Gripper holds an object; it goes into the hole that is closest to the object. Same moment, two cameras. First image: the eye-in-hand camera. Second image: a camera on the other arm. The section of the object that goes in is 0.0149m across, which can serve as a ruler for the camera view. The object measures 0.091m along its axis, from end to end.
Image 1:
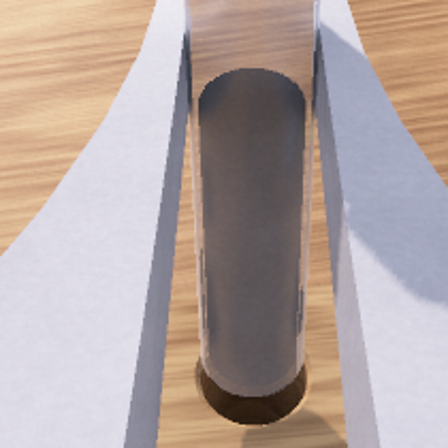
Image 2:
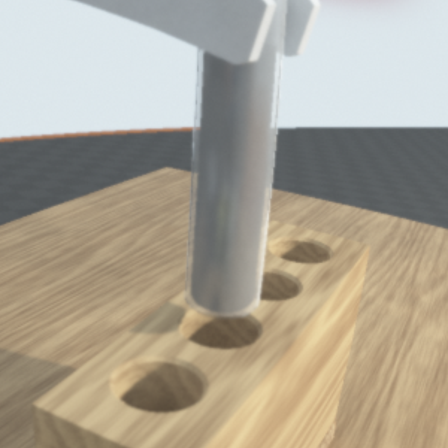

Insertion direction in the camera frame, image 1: [0.00, 0.76, 0.65]
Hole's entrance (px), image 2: (220, 326)
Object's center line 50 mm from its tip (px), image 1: (252, 106)
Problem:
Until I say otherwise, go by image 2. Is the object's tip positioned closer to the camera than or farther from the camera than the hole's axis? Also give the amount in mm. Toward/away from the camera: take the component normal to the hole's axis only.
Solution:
0 mm
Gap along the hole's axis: 5 mm
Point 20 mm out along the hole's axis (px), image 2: (228, 234)
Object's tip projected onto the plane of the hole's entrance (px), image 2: (219, 325)
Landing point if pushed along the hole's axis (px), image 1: (252, 376)
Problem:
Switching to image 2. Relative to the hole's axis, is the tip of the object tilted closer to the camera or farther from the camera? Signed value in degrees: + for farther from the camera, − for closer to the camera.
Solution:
0
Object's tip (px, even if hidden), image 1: (252, 355)
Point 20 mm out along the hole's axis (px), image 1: (253, 290)
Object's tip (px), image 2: (221, 302)
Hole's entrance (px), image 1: (253, 374)
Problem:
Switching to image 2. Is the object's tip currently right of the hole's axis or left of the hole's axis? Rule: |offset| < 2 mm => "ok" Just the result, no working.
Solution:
ok
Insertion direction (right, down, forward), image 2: [-0.02, 0.90, 0.44]
